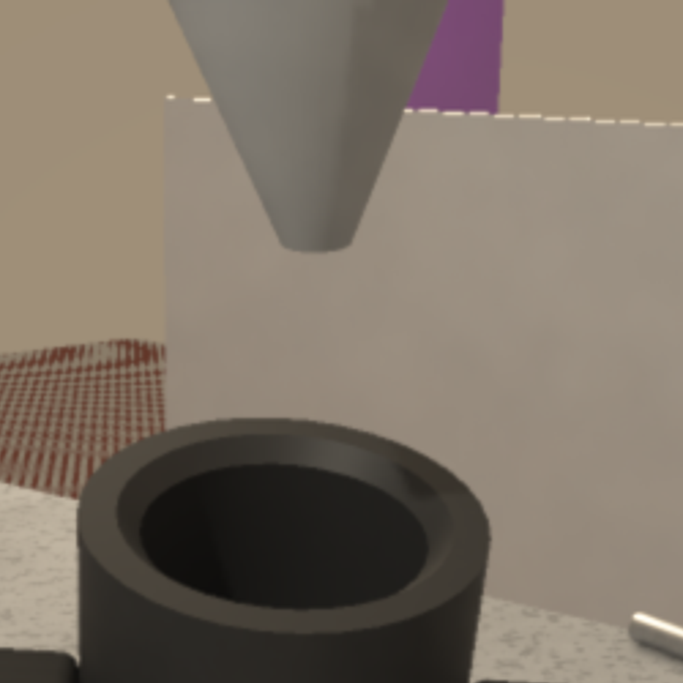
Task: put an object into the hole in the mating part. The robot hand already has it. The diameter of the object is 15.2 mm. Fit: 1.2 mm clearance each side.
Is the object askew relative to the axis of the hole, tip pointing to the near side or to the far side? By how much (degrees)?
Near side, 8°
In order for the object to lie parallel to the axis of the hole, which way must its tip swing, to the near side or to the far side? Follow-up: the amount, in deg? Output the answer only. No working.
Far side, 8°
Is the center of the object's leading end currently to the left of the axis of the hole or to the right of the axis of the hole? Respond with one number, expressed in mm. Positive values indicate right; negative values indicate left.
1
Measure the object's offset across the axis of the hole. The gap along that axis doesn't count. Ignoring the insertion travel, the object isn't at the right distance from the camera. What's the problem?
It's too close to the camera.
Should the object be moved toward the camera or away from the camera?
away from the camera
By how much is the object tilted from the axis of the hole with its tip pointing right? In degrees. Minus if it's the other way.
6
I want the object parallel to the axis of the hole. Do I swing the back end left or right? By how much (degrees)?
Right, 6°
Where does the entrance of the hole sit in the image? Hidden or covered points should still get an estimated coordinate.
(286, 515)
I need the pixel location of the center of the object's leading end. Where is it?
(316, 243)
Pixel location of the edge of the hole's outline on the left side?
(140, 504)
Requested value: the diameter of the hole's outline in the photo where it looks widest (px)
291 px
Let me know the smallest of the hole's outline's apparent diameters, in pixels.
150 px
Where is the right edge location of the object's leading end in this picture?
(351, 243)
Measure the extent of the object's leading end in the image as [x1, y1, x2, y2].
[281, 234, 351, 252]
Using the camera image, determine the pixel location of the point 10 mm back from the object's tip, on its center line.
(310, 48)
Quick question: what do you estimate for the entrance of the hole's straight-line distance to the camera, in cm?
10.8 cm
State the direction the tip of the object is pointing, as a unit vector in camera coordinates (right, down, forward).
[0.00, 0.88, 0.48]
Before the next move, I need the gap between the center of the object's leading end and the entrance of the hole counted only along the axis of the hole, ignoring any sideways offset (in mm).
18 mm
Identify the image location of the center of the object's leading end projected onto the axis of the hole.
(306, 229)
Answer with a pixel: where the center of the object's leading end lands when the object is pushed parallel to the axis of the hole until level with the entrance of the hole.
(295, 531)
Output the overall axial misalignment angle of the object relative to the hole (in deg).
9°
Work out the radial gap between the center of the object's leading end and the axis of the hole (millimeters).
2 mm
